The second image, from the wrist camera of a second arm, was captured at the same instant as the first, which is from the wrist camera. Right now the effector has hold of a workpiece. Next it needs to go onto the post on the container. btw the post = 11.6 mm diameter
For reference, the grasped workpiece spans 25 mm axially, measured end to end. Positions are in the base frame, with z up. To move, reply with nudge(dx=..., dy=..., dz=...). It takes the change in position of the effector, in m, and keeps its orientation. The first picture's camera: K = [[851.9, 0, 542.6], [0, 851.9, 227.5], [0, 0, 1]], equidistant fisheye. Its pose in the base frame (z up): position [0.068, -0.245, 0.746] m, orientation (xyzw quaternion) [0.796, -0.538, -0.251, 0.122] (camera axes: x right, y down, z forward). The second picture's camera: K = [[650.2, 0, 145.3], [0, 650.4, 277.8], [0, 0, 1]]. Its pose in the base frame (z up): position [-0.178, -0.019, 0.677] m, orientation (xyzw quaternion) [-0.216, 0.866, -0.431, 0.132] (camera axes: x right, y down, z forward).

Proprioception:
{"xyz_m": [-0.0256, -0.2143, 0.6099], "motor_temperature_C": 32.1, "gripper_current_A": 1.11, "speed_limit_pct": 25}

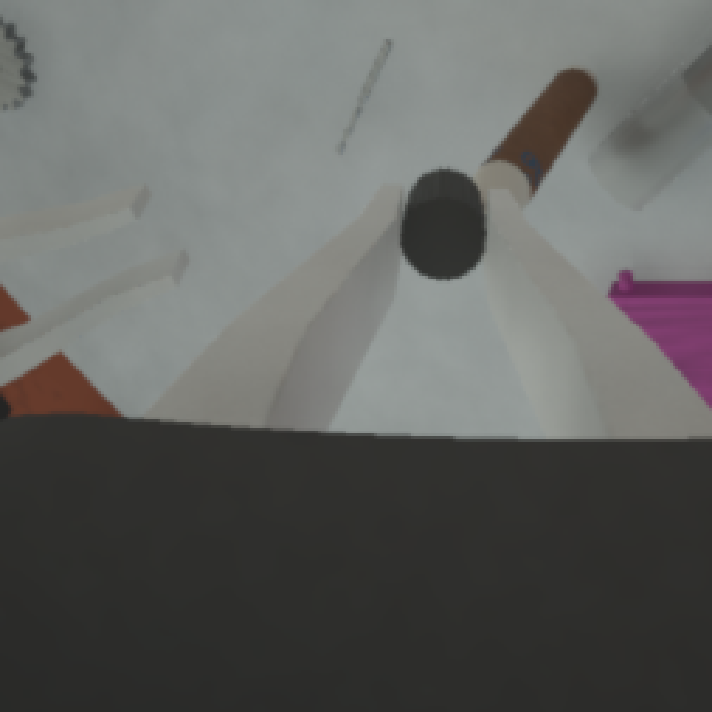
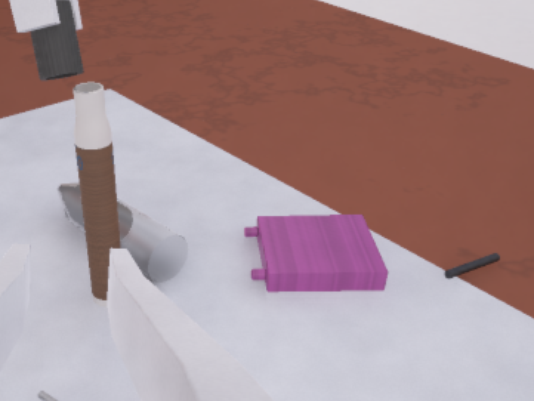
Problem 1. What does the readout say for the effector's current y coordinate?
-0.2143
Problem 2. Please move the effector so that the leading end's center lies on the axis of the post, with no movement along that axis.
nudge(dx=-0.0069, dy=-0.0063, dz=0.0000)
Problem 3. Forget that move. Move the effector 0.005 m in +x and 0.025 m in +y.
nudge(dx=0.0050, dy=0.0250, dz=0.0000)
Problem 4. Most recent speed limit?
25%
